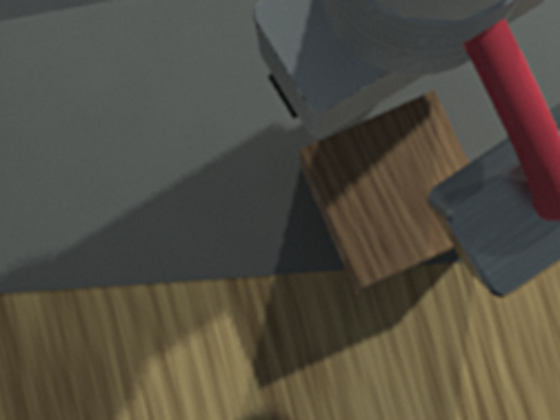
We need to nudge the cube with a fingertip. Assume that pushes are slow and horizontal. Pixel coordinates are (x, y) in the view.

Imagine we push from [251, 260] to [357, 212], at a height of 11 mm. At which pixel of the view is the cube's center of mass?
[394, 194]

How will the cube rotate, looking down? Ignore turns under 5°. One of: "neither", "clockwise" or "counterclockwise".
neither
